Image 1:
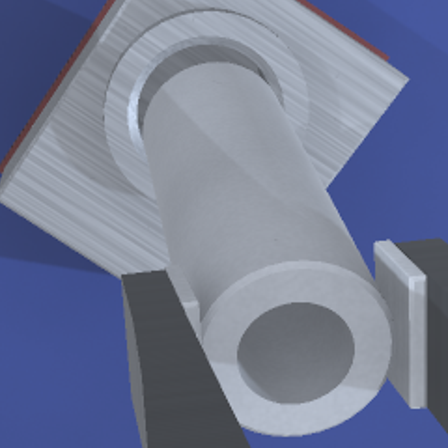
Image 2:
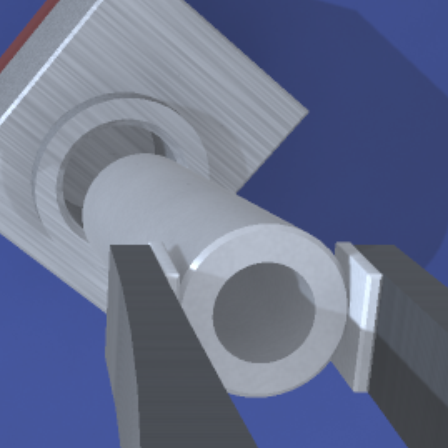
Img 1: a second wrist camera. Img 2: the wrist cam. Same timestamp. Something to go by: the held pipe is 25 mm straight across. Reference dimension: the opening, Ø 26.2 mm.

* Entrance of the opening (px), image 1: (205, 114)
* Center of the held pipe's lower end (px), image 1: (212, 129)
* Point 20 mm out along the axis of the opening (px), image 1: (213, 134)
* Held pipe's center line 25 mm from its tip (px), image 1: (231, 180)
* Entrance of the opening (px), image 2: (122, 185)
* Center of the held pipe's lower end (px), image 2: (142, 213)
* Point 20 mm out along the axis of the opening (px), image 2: (144, 213)
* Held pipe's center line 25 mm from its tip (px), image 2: (169, 235)
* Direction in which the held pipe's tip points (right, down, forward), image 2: [-0.06, -0.23, 0.97]
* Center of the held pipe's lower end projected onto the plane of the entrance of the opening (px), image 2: (122, 188)
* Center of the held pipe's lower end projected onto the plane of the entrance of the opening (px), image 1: (205, 111)

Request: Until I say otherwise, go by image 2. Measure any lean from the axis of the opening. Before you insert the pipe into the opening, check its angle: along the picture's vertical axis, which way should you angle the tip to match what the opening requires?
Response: Up

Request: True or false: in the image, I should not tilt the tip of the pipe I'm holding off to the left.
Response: False

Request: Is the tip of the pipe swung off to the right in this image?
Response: Yes.

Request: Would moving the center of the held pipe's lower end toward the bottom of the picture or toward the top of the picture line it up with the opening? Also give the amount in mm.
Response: 1 mm up
